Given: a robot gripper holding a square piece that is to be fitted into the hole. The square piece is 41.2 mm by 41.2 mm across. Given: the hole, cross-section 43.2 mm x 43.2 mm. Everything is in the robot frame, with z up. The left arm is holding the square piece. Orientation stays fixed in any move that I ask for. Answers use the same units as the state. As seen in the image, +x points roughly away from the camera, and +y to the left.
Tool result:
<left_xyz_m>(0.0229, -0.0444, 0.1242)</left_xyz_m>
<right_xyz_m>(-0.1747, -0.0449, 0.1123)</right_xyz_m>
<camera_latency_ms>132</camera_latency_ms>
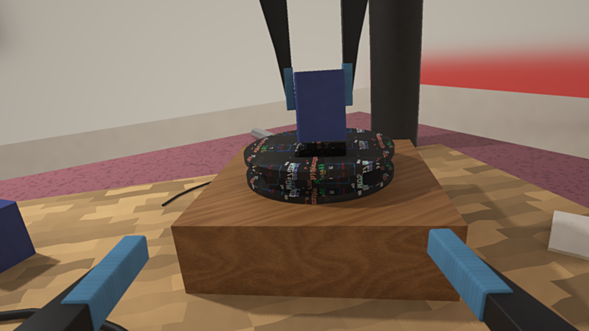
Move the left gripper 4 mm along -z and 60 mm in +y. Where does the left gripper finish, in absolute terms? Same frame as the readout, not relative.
(0.0229, 0.0156, 0.1202)

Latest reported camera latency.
132 ms
